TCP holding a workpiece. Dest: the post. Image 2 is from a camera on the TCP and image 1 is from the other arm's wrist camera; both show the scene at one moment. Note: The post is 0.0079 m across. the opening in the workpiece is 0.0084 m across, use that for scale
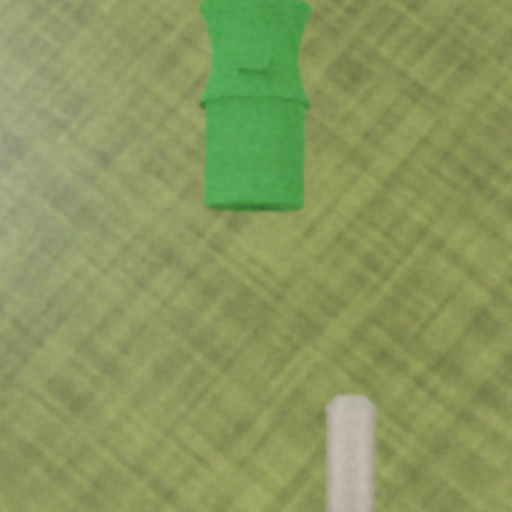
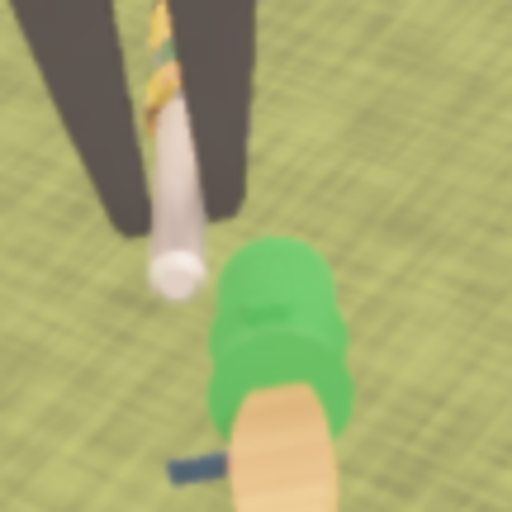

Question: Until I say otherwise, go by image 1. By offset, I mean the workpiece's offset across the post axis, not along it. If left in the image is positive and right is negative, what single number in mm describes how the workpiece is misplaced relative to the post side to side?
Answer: +14.3 mm

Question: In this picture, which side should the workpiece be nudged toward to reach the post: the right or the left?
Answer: It should be nudged toward the right.

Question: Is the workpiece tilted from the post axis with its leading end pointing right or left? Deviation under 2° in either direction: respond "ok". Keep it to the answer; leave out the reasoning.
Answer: ok

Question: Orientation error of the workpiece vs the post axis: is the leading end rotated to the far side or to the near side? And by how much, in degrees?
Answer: 0°

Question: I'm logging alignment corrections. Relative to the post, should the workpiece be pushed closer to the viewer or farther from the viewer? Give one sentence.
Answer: It should be pushed farther from the viewer.

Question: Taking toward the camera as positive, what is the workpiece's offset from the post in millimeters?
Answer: 8.8 mm

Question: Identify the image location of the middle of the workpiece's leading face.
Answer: (254, 208)

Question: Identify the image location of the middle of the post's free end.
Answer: (350, 396)

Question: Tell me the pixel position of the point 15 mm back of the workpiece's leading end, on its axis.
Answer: (254, 100)

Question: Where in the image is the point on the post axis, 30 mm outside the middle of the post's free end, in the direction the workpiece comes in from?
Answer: (351, 197)

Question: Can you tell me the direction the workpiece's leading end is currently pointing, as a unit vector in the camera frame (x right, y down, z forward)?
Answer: [-0.01, 0.99, 0.12]

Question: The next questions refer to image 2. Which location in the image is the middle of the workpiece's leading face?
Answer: (275, 290)

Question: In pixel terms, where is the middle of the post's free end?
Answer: (177, 282)

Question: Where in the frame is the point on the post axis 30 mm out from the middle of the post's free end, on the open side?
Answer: (174, 385)

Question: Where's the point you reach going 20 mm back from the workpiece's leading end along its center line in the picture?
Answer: (279, 366)

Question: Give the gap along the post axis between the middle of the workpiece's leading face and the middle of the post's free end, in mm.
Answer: 27.6 mm

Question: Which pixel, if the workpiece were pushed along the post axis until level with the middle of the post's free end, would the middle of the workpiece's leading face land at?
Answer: (269, 202)

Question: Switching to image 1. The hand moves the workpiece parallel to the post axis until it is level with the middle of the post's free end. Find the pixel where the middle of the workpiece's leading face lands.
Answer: (255, 401)
